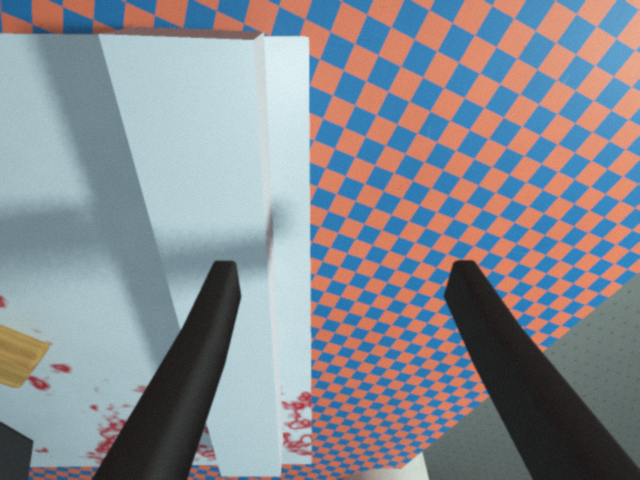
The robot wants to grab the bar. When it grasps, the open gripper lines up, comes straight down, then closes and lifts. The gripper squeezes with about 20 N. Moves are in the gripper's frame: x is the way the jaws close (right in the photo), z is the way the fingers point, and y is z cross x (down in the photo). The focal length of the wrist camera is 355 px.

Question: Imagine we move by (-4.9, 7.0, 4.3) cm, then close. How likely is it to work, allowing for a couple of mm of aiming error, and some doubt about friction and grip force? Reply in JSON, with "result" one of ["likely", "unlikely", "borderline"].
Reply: {"result": "likely"}

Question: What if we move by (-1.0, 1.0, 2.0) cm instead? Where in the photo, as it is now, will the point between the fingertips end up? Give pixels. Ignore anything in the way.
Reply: (313, 266)

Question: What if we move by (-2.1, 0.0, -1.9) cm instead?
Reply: (272, 326)

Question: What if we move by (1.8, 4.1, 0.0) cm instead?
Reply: (384, 358)

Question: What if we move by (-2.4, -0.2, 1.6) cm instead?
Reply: (274, 246)

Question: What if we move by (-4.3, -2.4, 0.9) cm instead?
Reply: (203, 200)

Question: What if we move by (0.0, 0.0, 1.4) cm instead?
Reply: (341, 253)
